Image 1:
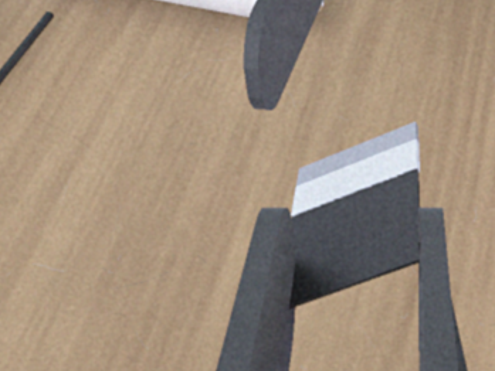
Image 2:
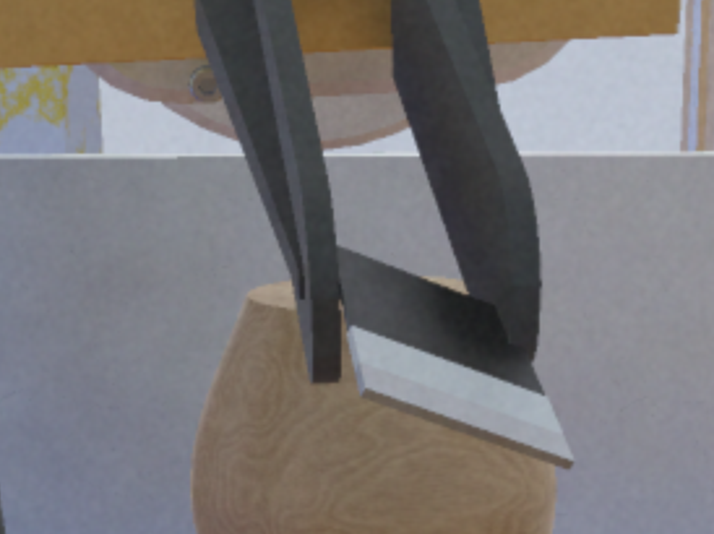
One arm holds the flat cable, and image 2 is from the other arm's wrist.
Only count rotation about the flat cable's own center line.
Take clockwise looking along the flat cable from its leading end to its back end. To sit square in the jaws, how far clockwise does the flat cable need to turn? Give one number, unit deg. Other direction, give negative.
-26

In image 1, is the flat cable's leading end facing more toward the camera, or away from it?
Away

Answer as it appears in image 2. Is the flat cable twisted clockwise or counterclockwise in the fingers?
Clockwise

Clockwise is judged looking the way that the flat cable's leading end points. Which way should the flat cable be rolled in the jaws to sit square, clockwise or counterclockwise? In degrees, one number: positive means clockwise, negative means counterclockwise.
26
